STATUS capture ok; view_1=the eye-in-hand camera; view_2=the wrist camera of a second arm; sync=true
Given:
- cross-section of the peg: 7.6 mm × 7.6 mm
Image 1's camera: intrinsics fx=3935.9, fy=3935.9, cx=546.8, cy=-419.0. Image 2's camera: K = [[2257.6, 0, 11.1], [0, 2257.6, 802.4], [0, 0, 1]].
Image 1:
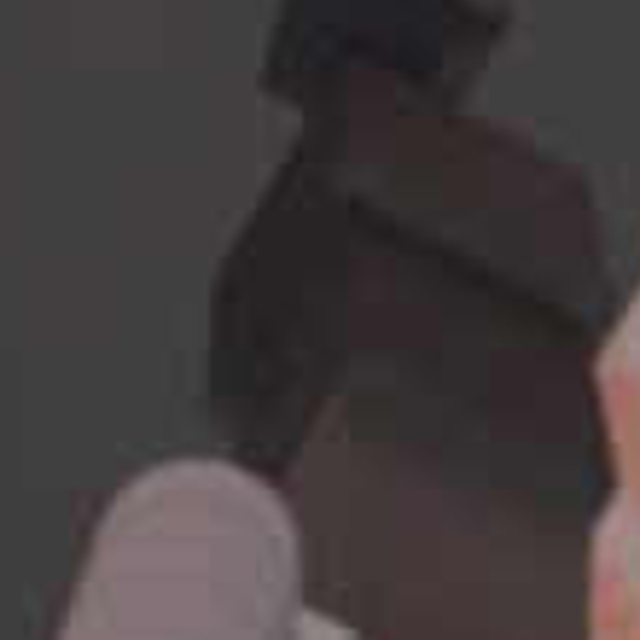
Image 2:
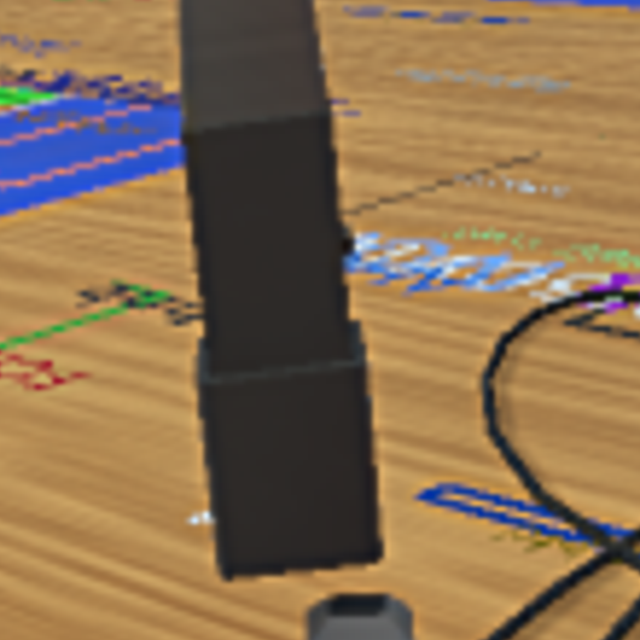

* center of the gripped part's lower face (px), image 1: (403, 236)
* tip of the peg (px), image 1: (382, 65)
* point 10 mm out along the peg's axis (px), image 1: (373, 127)
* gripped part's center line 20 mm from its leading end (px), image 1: (416, 411)
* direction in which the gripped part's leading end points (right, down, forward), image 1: [-0.06, -0.14, 0.99]
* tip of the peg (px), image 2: (358, 604)
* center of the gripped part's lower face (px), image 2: (299, 544)
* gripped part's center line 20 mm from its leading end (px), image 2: (271, 271)
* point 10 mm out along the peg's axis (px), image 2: (355, 469)
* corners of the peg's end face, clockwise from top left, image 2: (329, 595), (386, 592), (388, 614), (329, 617)
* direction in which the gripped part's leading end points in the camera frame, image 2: [0.15, 0.88, 0.45]
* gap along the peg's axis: 3 mm
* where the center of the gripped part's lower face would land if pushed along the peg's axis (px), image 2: (300, 581)
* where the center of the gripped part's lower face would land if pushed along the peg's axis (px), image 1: (405, 217)
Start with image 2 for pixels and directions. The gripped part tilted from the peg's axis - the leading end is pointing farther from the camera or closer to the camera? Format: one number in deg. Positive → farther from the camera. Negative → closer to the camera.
0
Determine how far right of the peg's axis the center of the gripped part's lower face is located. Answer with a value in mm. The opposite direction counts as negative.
-4
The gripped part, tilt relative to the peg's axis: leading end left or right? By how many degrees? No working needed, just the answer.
3° right
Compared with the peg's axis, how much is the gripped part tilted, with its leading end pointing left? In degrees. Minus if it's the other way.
-3
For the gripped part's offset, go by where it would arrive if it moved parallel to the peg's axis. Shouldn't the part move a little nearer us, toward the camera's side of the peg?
Yes
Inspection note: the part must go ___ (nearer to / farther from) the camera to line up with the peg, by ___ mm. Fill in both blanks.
Nearer to, 5 mm
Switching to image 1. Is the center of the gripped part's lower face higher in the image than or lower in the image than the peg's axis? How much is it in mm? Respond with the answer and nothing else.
6 mm lower
